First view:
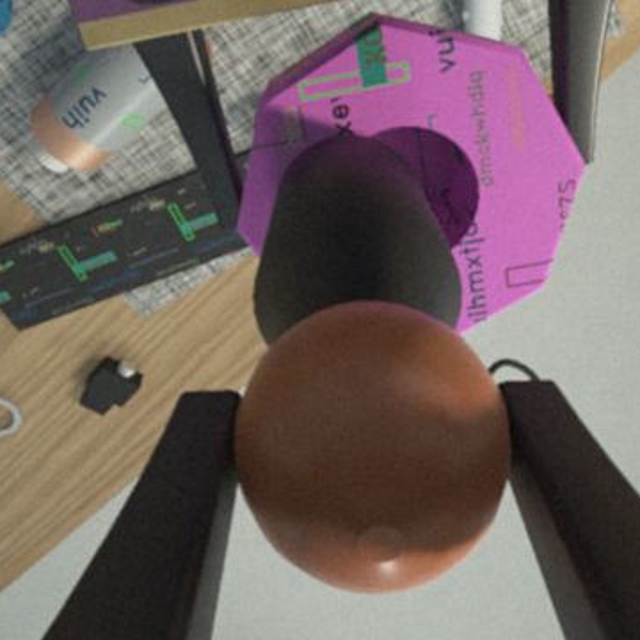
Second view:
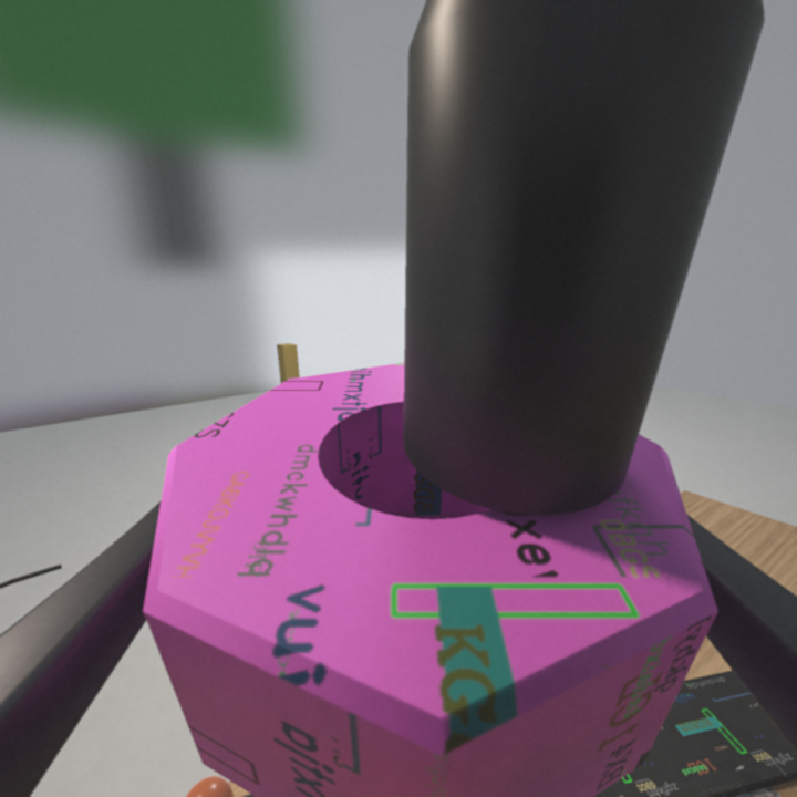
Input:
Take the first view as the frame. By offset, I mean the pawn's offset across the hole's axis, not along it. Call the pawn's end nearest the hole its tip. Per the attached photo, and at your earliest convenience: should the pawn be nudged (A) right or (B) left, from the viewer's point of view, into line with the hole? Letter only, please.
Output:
A
